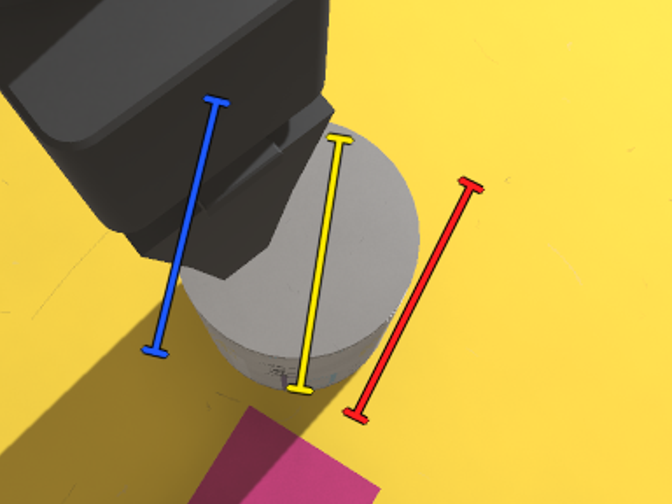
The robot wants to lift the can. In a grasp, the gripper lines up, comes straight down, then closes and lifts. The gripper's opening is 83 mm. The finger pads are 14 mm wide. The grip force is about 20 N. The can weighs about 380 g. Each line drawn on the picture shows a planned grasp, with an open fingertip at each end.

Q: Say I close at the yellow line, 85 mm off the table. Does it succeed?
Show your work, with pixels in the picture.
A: Open fingertips: (299, 389) and (339, 138)
Way in: clear.
The fingers overlap it by 25 mm from their tips.
Width at the pads: 73 mm
Once gripped, the pads press on it head-on.
Weight: about 380 g
Center of mass: (297, 270), 8 mm horizontally from the middle of where it's gripped
The pads can hold that.
Answer: Yes.
